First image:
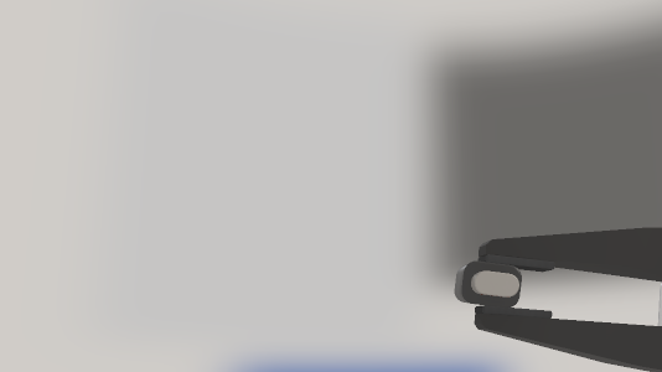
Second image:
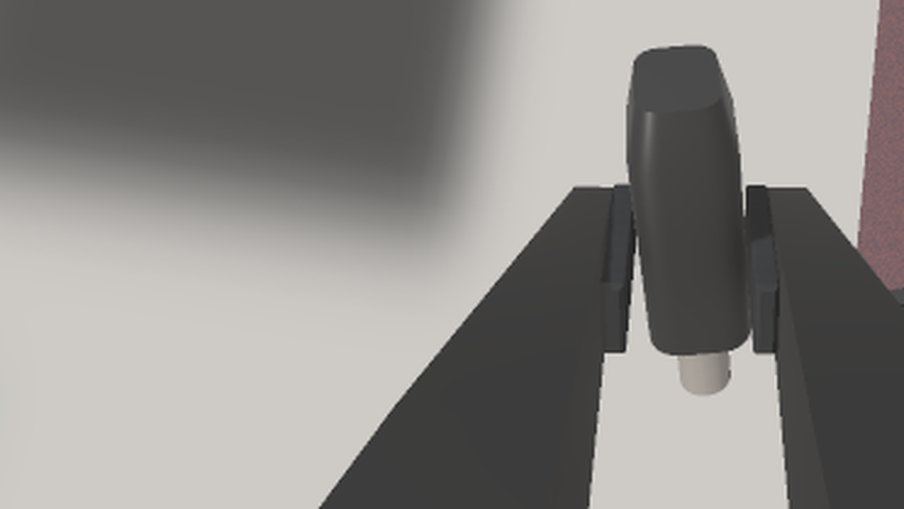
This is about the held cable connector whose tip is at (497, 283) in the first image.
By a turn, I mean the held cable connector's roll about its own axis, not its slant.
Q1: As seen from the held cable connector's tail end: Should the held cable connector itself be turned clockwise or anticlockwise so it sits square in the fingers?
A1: Clockwise

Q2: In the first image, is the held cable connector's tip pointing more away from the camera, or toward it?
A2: Toward
